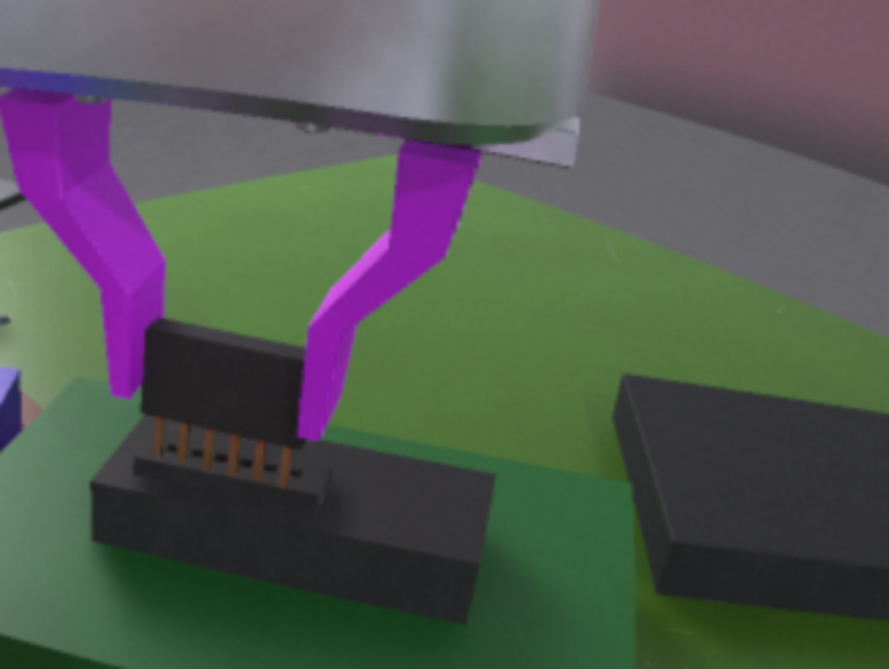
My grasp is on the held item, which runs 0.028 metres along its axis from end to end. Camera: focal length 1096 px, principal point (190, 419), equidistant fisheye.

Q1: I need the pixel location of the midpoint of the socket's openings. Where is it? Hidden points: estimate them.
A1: (233, 460)

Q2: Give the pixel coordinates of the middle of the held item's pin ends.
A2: (219, 470)

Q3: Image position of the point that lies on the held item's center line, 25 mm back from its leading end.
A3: (231, 351)

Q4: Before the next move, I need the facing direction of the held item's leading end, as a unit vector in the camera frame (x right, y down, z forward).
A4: [-0.07, 0.88, 0.46]

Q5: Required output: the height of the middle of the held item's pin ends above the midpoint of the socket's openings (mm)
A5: 3 mm

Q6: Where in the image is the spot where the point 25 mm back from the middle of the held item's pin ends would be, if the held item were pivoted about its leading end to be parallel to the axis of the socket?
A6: (226, 352)

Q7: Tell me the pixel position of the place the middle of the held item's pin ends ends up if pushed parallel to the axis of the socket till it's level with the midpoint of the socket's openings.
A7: (218, 482)

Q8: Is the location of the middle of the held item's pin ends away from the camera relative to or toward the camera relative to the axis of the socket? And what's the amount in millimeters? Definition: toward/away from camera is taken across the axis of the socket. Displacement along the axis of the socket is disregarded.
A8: toward, 9 mm

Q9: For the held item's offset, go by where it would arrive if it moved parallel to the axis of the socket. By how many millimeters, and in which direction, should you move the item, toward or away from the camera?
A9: 9 mm away from the camera

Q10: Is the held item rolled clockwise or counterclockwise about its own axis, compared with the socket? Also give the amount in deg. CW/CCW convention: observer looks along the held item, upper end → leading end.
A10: clockwise, 1°
